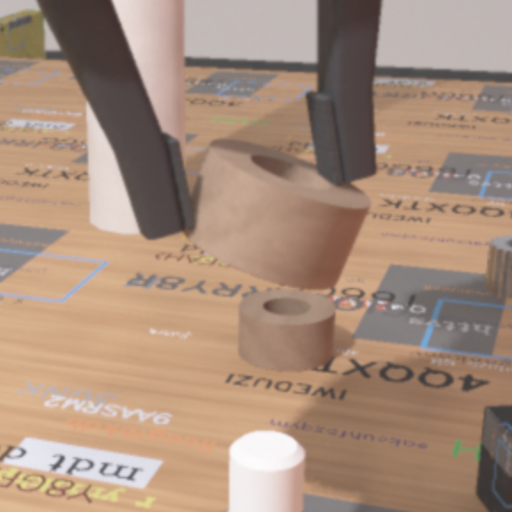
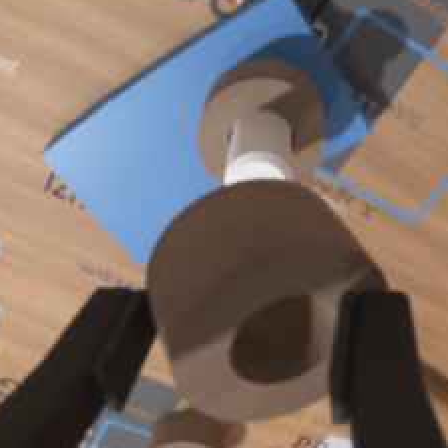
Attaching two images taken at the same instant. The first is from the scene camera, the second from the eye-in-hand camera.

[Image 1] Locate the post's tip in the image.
[267, 444]
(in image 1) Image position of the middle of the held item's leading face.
[258, 252]
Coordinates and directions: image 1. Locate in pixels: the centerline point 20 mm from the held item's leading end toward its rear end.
[289, 174]
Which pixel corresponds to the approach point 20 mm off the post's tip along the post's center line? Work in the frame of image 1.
[269, 370]
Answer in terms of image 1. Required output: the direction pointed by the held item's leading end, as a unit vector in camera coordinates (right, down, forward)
[-0.32, 0.88, 0.35]
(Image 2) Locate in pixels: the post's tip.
[258, 186]
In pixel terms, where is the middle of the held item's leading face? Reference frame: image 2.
[247, 269]
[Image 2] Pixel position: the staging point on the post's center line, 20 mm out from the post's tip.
[257, 226]
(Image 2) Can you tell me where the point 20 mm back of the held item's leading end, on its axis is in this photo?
[284, 339]
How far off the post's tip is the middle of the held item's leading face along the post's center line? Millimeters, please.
47.5 mm
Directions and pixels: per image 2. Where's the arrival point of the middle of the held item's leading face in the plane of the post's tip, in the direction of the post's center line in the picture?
[253, 159]
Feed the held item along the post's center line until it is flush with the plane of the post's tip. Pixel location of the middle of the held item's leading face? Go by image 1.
[253, 430]
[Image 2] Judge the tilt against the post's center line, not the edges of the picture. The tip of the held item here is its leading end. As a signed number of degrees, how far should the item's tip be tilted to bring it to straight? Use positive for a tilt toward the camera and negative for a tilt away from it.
-2°
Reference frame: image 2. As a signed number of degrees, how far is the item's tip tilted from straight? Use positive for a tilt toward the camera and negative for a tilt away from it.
+2°
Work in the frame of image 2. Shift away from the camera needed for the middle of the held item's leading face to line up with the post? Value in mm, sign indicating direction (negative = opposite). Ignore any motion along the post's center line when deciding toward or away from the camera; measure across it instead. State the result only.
+7.6
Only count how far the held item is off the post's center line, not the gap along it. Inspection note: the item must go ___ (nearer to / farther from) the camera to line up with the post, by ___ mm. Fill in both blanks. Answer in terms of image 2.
Farther from, 7.6 mm
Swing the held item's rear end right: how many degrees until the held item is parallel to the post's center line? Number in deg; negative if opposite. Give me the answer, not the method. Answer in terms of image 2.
-20
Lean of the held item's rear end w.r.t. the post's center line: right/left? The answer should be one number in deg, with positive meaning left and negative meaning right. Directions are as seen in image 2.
-20
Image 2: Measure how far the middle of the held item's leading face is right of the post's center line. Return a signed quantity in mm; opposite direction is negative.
-1.8
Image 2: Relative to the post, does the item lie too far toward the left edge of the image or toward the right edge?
It lies too far toward the left edge.
